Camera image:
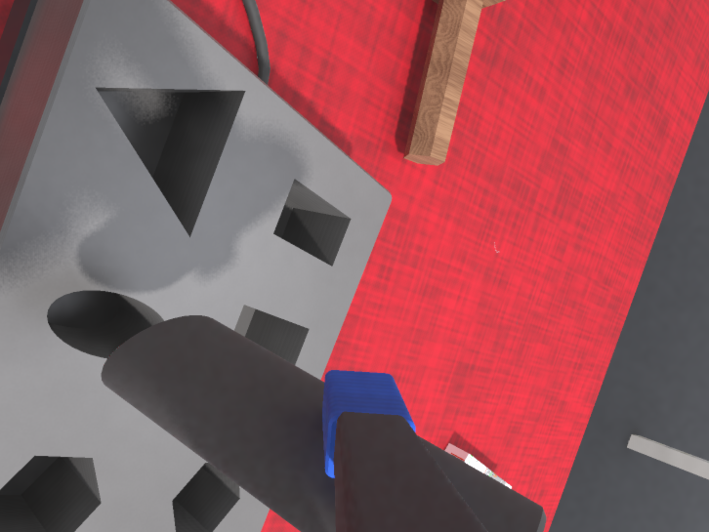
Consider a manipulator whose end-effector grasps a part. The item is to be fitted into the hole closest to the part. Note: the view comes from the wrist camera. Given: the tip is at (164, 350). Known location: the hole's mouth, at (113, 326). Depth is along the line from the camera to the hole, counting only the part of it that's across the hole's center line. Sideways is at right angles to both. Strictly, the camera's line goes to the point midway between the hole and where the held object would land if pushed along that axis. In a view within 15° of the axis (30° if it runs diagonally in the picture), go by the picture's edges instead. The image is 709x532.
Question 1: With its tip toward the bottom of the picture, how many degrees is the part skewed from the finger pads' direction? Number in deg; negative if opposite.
-14.6
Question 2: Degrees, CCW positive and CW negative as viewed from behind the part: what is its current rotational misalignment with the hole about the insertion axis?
21.9°
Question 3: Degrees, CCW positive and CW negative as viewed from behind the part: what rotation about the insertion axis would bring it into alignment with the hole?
-21.9°
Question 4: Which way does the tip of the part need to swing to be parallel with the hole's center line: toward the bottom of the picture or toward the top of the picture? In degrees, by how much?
down, 1.4°
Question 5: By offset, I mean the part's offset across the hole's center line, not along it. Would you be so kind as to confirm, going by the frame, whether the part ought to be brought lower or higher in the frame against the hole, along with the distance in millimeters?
Lower, 1.8 mm
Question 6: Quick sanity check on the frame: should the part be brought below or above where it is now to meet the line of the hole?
Below
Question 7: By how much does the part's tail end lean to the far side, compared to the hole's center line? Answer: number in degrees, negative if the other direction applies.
15.6
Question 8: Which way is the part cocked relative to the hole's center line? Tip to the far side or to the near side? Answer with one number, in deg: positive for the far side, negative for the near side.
-15.6
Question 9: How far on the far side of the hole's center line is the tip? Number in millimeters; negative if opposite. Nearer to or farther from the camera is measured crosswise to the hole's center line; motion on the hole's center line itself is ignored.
-3.9
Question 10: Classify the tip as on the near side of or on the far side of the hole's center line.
near side
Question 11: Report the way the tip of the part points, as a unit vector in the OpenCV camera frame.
[-0.79, -0.43, 0.45]
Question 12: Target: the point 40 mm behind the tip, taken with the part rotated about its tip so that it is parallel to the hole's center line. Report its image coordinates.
(268, 412)
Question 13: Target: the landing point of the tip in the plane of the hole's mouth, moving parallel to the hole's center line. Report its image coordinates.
(107, 315)
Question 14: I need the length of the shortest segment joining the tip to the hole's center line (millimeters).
4.3 mm
